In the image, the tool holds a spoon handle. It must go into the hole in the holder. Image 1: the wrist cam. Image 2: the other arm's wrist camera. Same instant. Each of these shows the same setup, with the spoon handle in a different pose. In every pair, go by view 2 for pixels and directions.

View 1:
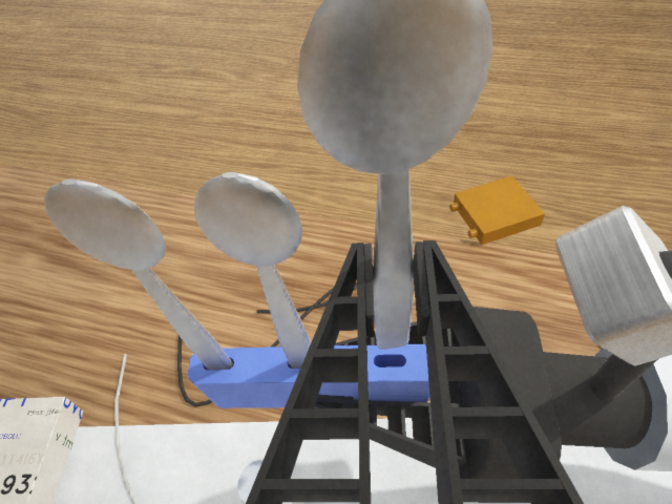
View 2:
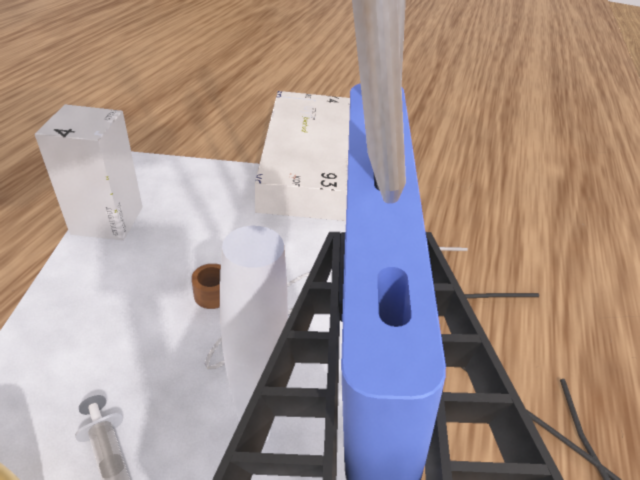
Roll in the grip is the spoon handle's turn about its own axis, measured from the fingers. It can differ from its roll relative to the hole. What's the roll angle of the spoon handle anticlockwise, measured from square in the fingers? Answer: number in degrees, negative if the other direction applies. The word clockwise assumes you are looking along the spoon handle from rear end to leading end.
8.5
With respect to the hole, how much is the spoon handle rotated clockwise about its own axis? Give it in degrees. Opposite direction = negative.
-8.5
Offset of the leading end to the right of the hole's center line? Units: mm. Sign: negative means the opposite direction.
-2
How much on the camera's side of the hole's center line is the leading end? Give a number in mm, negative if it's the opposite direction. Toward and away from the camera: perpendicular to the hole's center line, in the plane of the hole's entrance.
1
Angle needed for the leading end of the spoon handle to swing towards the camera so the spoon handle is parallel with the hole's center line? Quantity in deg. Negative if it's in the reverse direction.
-0.8

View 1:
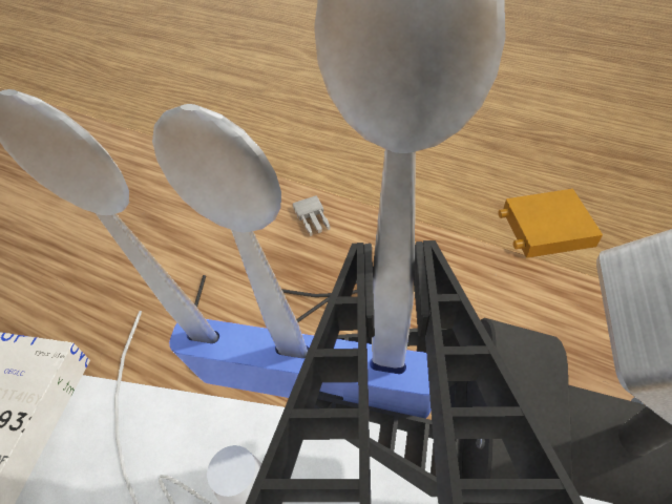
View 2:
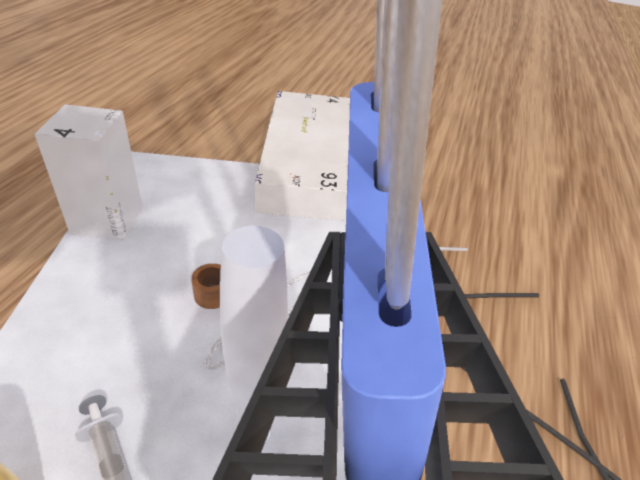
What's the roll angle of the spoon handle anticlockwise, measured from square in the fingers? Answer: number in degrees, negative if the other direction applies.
-10.4
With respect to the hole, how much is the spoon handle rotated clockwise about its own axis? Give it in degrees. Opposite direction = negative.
0.0
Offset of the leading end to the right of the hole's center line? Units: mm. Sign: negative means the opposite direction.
0
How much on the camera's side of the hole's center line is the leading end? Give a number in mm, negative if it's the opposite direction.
0
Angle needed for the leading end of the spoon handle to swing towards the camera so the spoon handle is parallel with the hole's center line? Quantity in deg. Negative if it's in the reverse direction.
0.4

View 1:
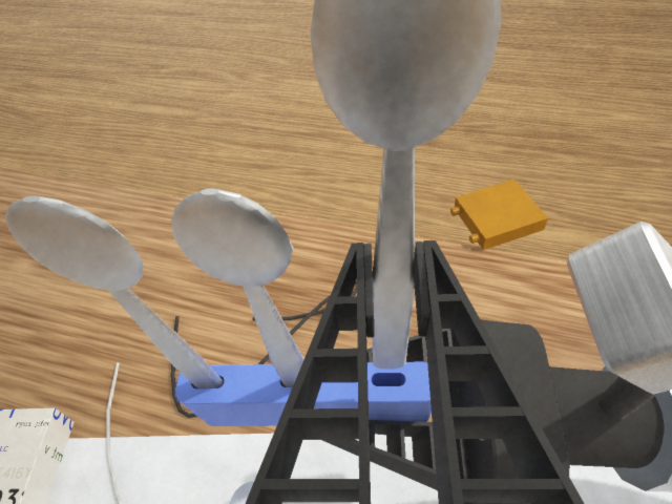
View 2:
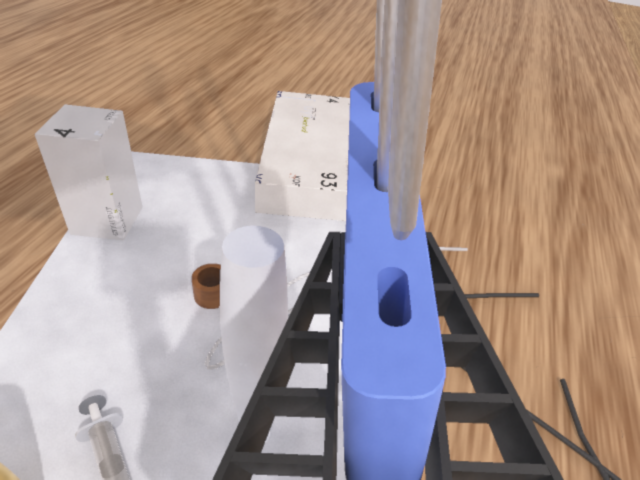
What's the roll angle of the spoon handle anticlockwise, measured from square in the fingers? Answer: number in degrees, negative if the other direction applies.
0.0
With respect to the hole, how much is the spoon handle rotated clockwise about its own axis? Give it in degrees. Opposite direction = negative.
0.0
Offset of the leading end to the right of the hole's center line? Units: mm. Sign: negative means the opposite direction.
0
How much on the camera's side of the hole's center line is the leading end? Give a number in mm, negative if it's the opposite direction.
0
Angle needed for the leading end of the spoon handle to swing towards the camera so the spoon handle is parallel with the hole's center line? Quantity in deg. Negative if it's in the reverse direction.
0.0

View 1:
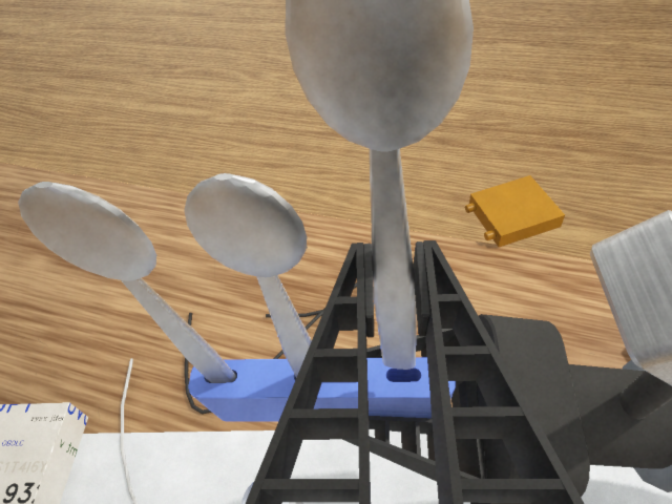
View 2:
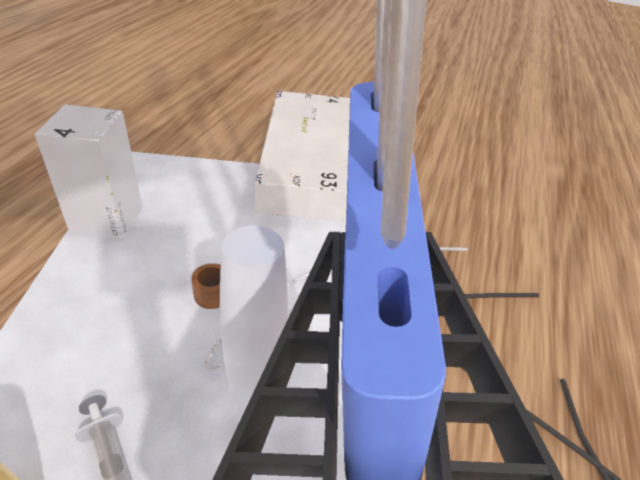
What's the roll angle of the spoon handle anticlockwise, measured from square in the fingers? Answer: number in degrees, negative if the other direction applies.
-7.2
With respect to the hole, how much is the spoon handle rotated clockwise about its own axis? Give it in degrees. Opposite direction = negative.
6.3
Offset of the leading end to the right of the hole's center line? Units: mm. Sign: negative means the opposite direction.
-1
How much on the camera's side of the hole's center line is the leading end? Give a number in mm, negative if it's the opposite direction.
-2
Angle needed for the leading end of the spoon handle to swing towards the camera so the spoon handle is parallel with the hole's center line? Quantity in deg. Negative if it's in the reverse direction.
-2.0

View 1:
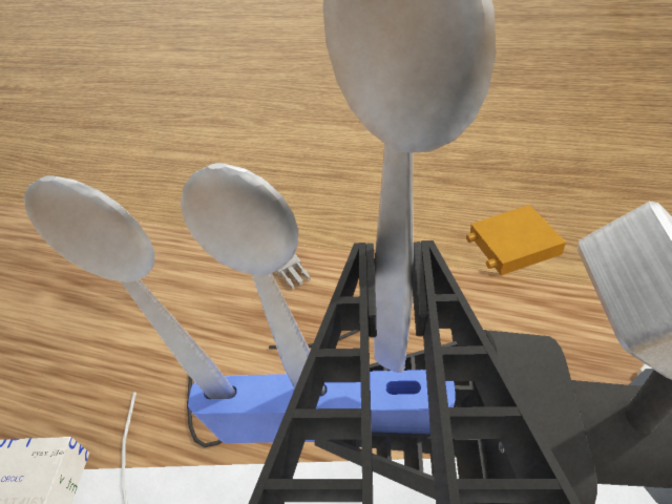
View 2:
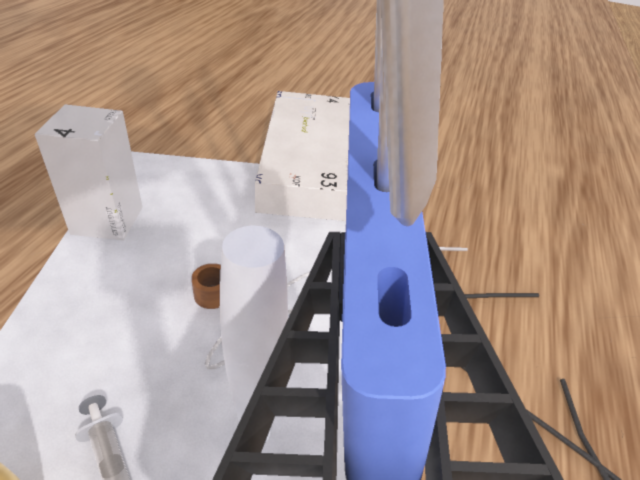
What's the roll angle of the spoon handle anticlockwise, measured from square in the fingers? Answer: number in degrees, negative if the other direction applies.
-29.1
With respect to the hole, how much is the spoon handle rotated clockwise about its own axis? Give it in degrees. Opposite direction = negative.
29.1
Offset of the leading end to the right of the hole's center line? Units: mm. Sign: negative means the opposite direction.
2
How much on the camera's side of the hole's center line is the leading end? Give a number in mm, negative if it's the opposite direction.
-6
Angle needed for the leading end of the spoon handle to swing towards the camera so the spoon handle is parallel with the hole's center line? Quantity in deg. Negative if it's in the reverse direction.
3.0

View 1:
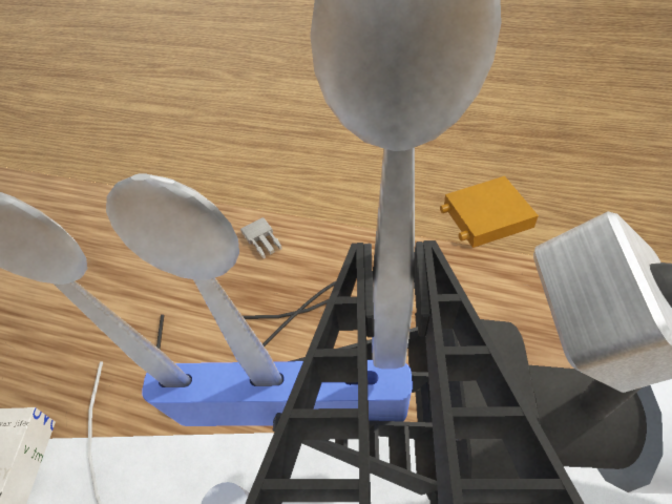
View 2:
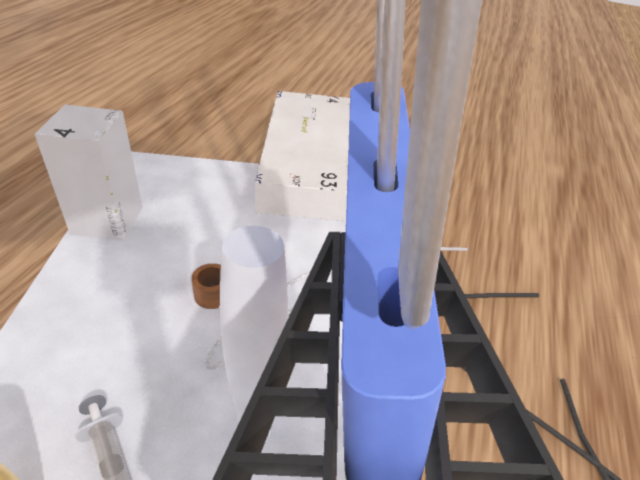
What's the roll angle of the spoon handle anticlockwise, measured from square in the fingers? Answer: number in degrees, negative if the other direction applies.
0.0
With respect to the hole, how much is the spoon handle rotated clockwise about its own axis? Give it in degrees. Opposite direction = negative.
0.0
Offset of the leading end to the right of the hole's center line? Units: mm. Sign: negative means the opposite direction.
3
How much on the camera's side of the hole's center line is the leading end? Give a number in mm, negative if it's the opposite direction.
11
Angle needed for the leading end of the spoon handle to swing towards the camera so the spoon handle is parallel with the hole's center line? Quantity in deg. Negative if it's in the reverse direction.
0.0
